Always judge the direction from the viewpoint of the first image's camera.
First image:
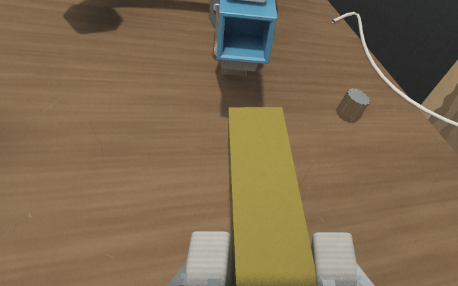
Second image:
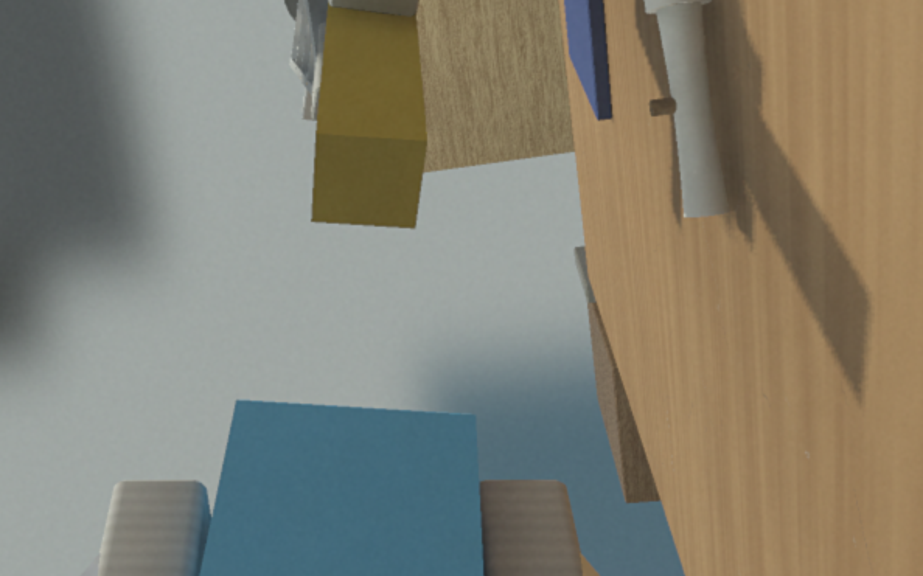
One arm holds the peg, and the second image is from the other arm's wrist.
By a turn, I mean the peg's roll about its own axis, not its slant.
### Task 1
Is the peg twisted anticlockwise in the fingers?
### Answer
No
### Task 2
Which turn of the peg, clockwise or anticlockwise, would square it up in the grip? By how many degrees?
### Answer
Anticlockwise, 5 deg
